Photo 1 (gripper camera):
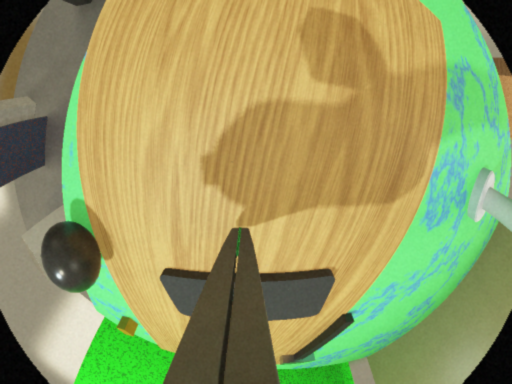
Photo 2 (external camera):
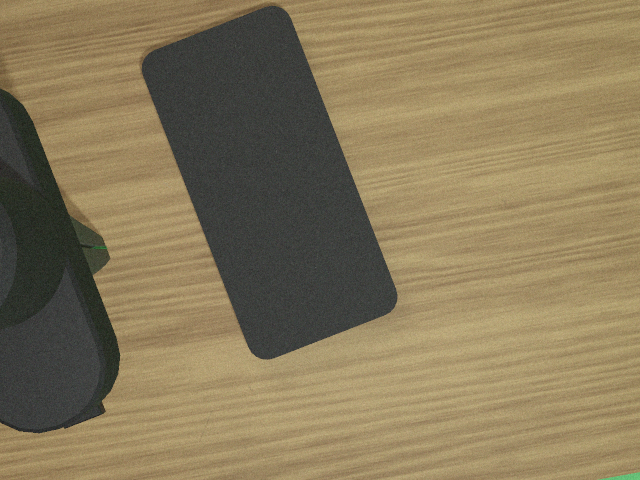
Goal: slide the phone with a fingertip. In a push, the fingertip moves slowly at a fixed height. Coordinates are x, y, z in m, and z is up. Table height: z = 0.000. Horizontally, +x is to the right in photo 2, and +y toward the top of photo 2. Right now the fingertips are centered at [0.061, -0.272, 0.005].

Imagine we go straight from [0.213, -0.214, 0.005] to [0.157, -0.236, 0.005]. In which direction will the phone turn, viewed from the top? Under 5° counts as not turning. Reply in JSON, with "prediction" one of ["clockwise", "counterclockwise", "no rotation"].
{"prediction": "no rotation"}
